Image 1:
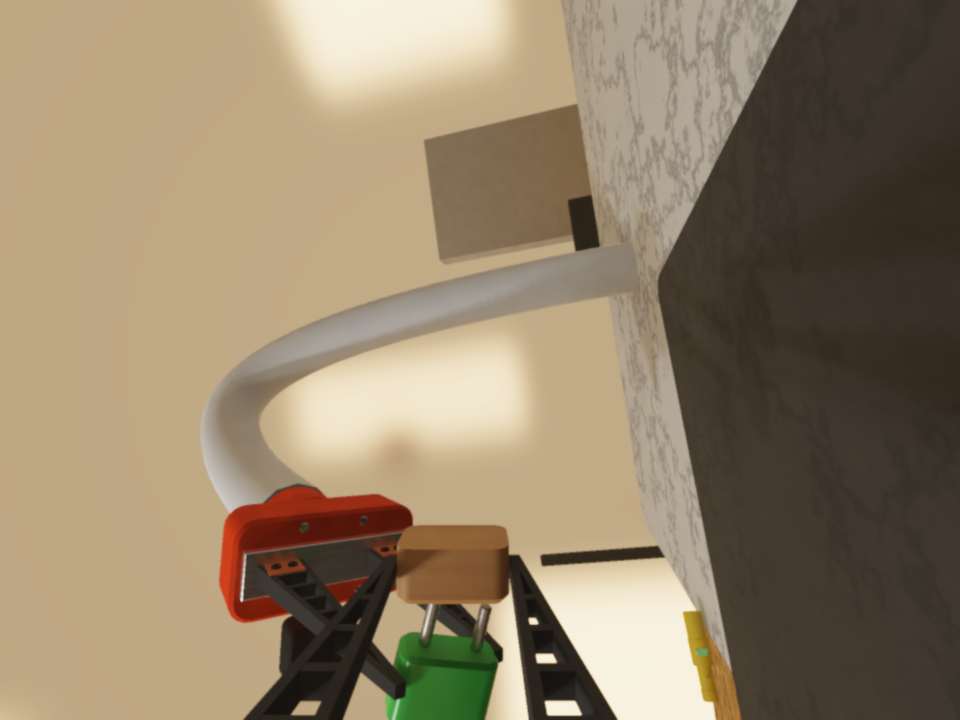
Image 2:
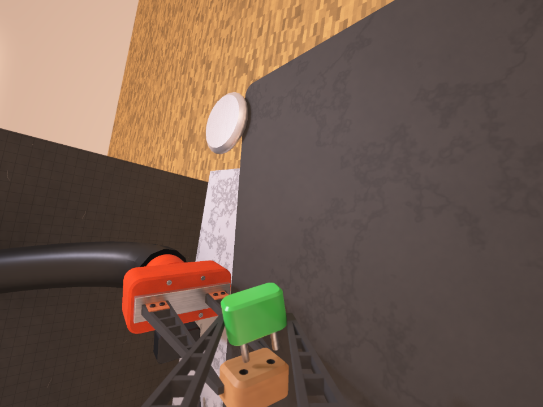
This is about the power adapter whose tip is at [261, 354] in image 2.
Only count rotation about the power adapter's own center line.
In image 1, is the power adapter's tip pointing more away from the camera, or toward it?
Toward
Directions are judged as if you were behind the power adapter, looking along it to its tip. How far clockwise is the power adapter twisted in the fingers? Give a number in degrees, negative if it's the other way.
-21.3
